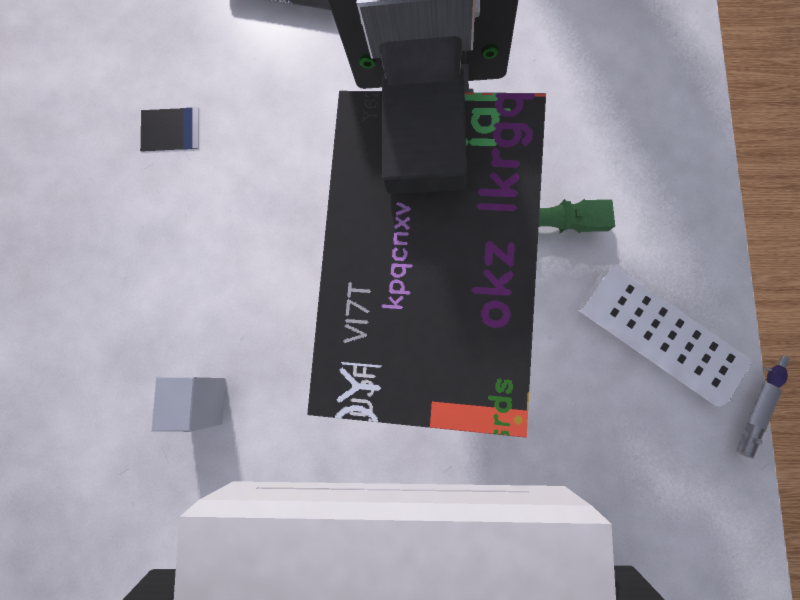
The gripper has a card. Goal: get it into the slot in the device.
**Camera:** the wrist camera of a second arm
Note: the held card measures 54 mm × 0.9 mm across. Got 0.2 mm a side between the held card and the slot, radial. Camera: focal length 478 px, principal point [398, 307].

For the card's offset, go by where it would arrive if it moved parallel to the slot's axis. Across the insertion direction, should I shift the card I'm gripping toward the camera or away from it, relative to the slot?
I should shift it toward the camera.
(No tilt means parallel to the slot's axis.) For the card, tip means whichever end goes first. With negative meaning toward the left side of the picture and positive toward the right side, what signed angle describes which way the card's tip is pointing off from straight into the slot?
-4.5°
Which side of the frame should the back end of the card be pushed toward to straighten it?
Left
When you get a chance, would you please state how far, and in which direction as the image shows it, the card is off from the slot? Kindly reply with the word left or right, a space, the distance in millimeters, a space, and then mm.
right 5.0 mm
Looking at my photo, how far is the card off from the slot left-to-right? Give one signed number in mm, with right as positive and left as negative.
+5.0 mm
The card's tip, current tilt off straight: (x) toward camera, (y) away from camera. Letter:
y
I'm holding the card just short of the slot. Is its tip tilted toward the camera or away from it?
Away from the camera.
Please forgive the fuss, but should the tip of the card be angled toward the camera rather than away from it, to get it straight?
Yes
